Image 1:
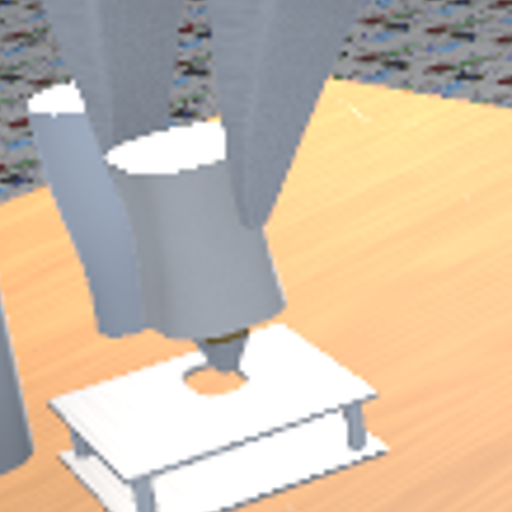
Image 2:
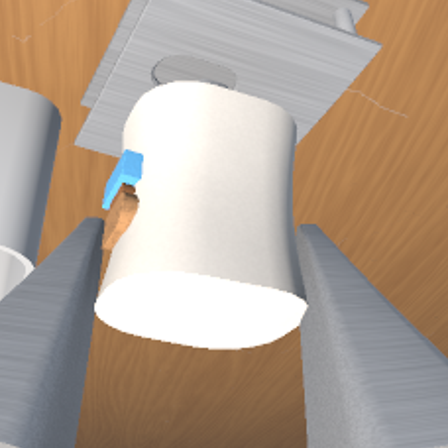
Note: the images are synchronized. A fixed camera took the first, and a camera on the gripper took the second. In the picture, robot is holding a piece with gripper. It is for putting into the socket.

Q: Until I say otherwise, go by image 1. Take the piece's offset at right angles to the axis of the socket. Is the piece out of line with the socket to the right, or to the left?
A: right

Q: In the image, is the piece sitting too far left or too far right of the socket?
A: Right

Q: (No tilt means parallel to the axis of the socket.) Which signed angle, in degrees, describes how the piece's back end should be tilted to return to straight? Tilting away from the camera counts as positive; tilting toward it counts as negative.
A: -3°

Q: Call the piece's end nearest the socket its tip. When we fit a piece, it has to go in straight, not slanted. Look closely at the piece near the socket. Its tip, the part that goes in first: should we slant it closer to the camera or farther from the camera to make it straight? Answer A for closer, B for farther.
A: B

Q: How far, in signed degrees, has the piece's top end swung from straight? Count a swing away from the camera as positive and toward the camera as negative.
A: +3°

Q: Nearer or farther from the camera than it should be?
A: nearer

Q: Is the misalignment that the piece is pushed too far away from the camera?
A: No

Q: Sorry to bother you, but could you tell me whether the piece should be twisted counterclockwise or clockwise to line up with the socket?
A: Clockwise

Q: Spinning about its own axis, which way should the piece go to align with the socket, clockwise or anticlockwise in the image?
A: It should go clockwise.

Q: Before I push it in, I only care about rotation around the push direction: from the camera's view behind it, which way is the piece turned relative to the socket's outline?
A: Counterclockwise

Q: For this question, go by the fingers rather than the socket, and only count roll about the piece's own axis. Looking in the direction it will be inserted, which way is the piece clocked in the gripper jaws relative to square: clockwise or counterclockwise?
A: Clockwise
